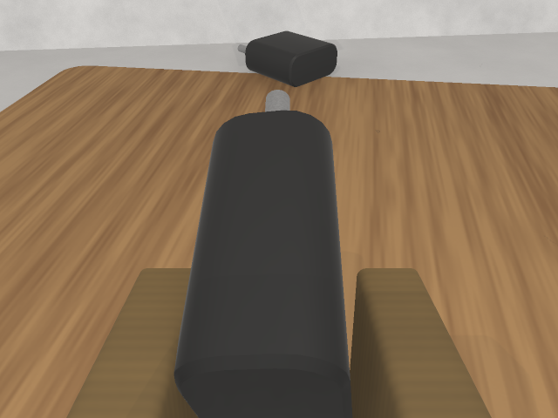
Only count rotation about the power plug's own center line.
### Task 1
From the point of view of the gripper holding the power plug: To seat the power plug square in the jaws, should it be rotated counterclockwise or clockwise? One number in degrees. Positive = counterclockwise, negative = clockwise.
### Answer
-7.6

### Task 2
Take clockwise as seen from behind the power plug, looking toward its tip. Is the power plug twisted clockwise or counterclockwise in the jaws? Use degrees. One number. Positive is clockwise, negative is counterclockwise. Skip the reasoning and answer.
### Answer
-7.6
